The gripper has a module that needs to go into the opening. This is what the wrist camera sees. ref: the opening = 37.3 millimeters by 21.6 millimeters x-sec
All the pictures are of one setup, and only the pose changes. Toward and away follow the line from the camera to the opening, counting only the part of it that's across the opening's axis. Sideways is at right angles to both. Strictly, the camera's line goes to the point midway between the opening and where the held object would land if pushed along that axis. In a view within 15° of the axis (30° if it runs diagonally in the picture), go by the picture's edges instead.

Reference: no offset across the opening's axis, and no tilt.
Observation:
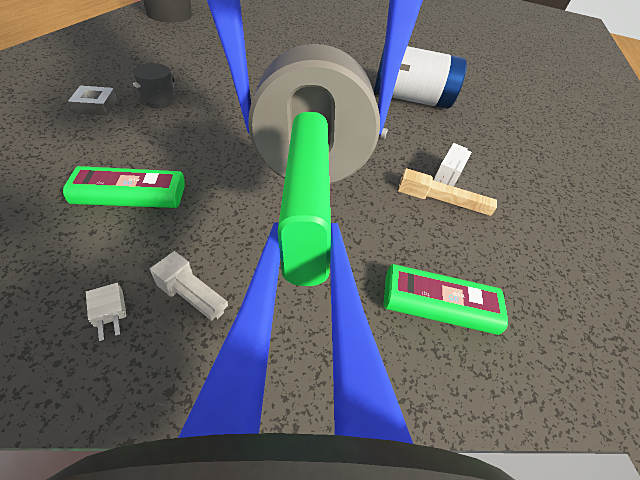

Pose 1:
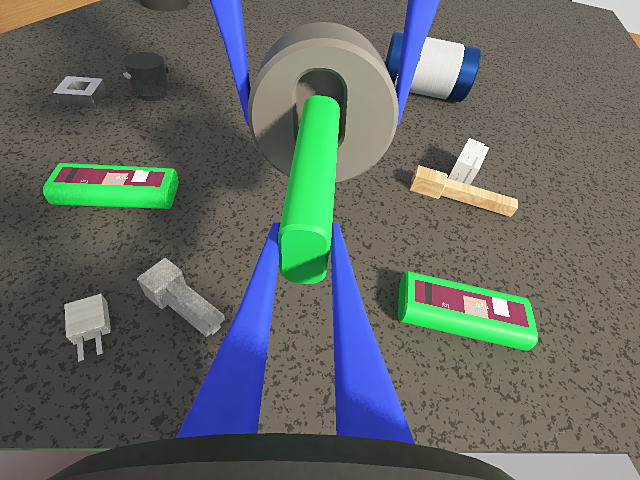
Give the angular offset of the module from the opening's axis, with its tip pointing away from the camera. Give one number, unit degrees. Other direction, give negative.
-7
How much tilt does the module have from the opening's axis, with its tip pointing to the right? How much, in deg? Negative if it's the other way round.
4
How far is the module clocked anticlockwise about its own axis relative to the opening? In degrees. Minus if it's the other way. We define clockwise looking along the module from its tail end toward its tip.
-4
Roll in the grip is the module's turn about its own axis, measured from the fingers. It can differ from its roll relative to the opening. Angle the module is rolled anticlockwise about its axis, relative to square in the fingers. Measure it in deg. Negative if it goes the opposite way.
-4
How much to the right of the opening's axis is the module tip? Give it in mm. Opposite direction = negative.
0.2
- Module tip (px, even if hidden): (320, 127)
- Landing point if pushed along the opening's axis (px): (320, 124)
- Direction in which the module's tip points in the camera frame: [0.07, -0.77, 0.63]

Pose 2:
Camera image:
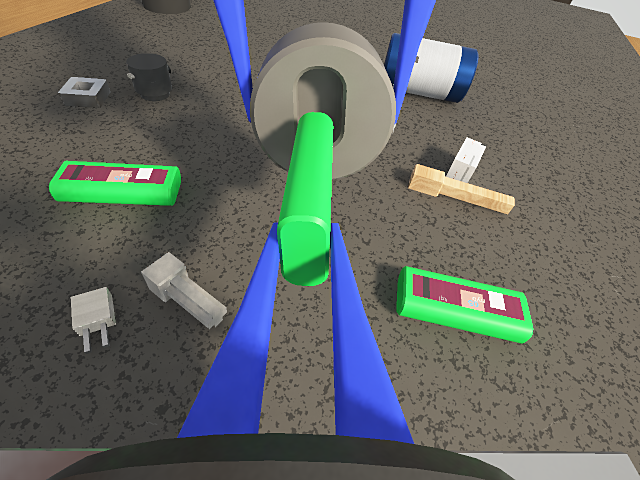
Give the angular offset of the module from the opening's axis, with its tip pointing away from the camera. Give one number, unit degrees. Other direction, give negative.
0
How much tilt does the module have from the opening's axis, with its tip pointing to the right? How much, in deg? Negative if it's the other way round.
2
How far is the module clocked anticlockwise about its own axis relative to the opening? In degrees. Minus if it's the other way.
0
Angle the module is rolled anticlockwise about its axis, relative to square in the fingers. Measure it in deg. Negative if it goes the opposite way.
0
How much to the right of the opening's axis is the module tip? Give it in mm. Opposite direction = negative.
-1.6
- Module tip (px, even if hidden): (315, 143)
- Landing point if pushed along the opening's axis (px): (315, 136)
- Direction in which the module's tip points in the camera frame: [0.04, -0.68, 0.73]

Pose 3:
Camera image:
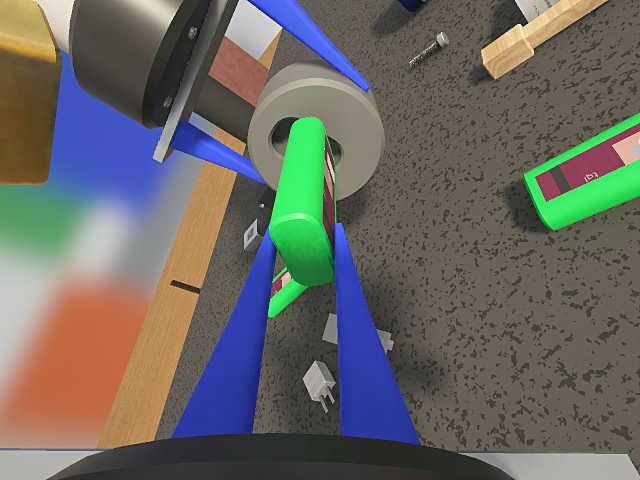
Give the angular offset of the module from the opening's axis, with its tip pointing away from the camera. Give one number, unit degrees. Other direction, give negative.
2
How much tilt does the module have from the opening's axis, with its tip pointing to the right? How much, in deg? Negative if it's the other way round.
1
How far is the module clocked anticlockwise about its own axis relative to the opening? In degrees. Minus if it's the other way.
-40
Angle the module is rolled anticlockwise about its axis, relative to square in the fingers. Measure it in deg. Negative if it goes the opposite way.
17
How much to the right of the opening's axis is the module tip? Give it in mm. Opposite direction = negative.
3.4
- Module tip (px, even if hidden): (313, 148)
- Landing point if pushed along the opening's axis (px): (314, 141)
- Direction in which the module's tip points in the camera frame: [0.03, -0.66, 0.76]

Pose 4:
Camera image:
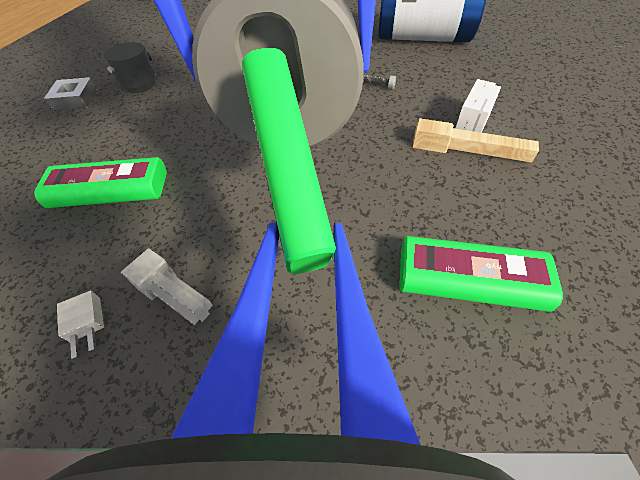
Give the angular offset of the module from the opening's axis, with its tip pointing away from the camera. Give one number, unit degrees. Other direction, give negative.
-23
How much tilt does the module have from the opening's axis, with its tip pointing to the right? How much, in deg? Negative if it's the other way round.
-23
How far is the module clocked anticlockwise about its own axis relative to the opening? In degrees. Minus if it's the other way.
-9
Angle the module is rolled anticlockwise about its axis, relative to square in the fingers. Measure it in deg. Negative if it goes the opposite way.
-4
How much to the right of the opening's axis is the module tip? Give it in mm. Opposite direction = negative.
-1.6
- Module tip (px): (265, 78)
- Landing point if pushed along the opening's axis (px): (267, 70)
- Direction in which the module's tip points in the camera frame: [-0.24, -0.94, 0.23]

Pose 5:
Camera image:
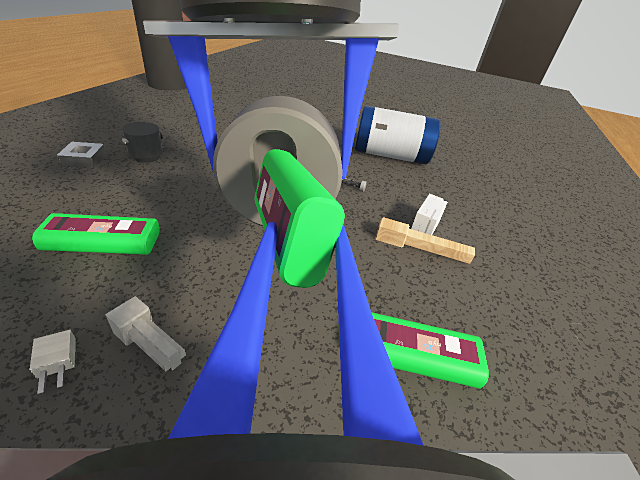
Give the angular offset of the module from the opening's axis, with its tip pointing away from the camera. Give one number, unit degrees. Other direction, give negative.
12
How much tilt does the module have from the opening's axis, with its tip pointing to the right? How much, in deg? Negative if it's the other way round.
-13
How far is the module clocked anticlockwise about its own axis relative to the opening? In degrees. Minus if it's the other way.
-18
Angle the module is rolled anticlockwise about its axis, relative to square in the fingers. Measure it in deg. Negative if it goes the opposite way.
-17
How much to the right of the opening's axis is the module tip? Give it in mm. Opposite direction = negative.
2.0
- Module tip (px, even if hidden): (274, 180)
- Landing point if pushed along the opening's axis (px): (277, 170)
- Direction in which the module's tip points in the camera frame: [-0.27, -0.42, 0.86]

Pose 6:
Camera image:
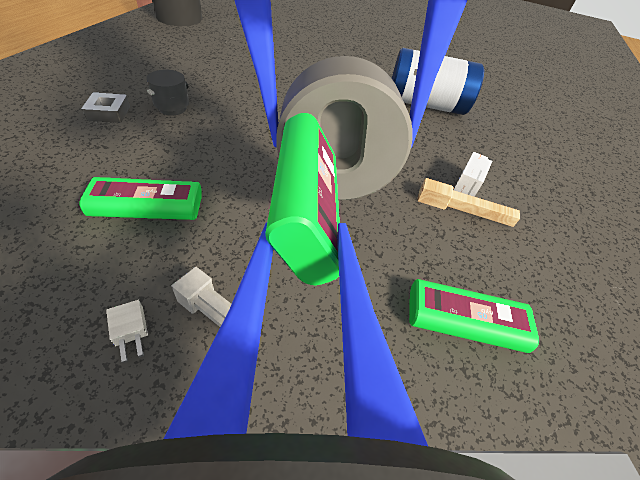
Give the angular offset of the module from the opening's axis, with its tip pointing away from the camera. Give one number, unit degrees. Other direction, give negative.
0
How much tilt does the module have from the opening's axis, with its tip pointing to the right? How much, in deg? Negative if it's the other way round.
0
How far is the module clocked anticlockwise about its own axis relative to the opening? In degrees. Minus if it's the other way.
27
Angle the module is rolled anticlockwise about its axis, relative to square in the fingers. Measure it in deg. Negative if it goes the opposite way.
27
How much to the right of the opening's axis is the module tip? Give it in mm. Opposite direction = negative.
-15.3
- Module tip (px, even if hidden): (310, 143)
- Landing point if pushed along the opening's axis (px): (311, 133)
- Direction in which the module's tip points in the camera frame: [0.00, -0.68, 0.73]

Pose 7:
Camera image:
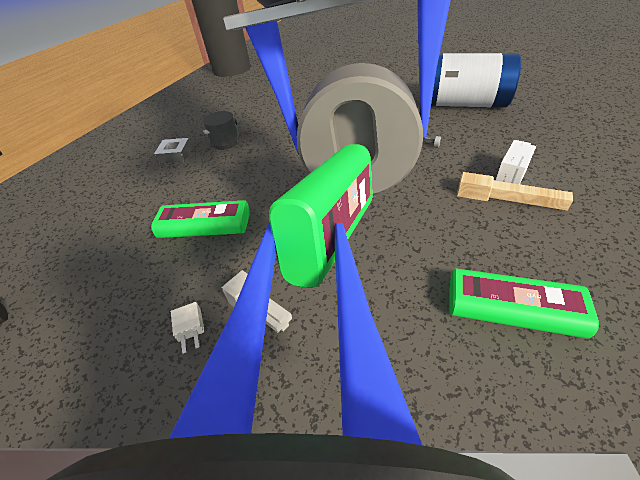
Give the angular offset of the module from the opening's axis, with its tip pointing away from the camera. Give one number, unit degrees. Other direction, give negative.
11
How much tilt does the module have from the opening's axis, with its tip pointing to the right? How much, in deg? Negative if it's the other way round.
14
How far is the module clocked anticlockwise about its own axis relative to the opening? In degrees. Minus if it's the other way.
-1
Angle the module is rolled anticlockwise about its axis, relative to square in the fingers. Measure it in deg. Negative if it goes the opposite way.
8
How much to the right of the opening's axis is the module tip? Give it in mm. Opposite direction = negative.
1.7
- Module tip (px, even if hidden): (356, 176)
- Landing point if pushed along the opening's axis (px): (356, 150)
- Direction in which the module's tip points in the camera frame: [0.34, -0.45, 0.82]
